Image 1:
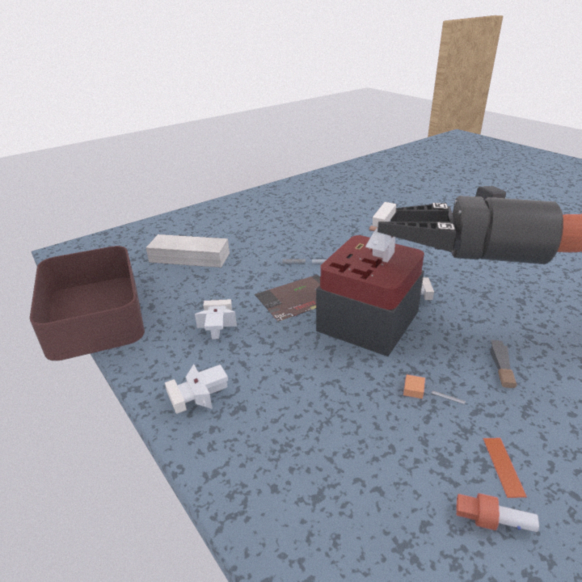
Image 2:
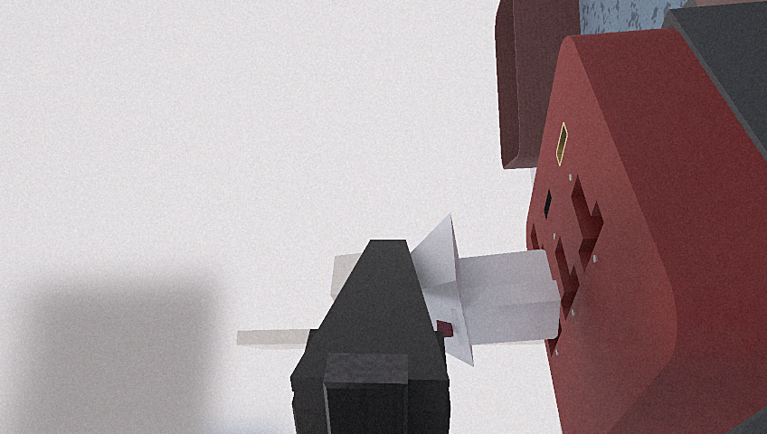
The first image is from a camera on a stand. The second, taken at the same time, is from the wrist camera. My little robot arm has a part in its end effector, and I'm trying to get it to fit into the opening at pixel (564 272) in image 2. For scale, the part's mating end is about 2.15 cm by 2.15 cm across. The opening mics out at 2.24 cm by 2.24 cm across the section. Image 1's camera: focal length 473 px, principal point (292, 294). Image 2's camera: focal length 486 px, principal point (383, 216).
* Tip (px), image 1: (382, 255)
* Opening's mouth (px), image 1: (371, 261)
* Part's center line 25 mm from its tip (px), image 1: (383, 237)
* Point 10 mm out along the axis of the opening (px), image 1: (371, 254)
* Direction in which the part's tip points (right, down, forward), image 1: [0.08, 0.77, 0.64]
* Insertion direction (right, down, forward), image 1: [0.02, 0.83, 0.56]
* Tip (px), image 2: (551, 287)
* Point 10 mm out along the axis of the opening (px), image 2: (531, 274)
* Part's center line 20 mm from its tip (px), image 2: (482, 293)
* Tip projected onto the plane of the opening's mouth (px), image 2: (577, 286)
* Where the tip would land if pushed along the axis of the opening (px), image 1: (381, 260)
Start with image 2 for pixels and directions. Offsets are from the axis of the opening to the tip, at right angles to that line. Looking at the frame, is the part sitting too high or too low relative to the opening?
Too low
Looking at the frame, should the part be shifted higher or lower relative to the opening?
Higher
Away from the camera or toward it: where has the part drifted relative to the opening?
Toward it
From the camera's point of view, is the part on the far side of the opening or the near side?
The near side
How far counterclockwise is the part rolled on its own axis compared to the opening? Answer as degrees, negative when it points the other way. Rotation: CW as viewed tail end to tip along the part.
2
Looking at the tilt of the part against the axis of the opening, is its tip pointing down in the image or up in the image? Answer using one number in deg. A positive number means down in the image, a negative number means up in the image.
-4
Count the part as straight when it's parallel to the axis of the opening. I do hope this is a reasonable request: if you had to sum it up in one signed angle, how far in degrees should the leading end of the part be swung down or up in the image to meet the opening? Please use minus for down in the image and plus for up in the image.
-4°
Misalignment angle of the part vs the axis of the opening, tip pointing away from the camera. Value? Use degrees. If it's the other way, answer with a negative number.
-6
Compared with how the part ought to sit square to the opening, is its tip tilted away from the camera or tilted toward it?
Toward it
